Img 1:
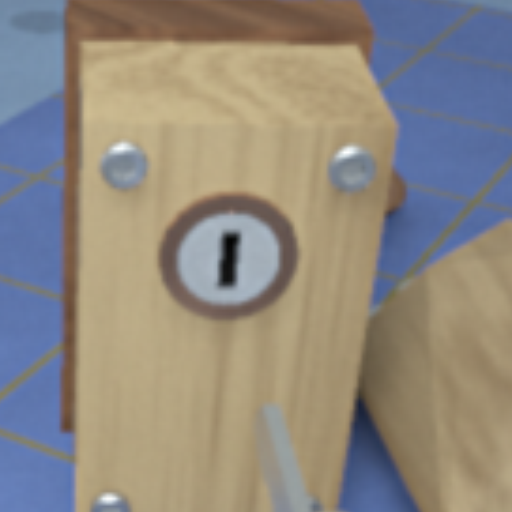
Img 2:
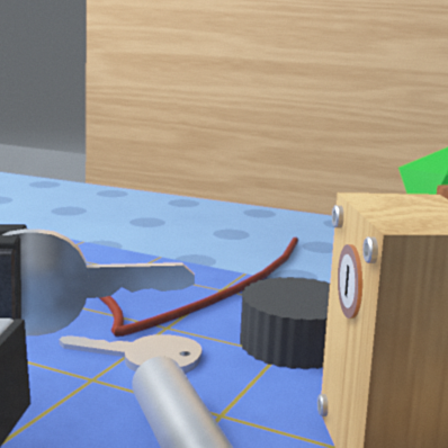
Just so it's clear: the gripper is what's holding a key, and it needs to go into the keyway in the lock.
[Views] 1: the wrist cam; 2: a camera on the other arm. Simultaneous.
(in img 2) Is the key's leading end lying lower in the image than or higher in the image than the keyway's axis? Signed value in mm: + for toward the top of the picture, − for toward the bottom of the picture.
+0.9

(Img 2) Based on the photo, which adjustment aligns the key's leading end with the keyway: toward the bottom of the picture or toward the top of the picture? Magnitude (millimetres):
down, 0.9 mm

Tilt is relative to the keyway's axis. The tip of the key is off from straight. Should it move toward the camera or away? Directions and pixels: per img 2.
toward
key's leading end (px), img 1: [263, 418]
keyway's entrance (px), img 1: [228, 259]
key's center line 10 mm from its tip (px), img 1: [278, 472]
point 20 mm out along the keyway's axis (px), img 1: [244, 335]
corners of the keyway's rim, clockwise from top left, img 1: [221, 231], [241, 231], [235, 287], [216, 287]
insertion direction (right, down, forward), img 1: [-0.02, -0.58, 0.81]
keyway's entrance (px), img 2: [347, 281]
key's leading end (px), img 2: [194, 278]
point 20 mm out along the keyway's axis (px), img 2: [271, 281]
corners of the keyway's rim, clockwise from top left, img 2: [347, 263], [349, 267], [347, 298], [344, 294]
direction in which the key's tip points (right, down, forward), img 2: [0.97, 0.01, 0.24]
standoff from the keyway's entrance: 39.8 mm
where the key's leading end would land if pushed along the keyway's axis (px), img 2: [347, 277]
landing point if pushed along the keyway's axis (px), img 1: [229, 253]
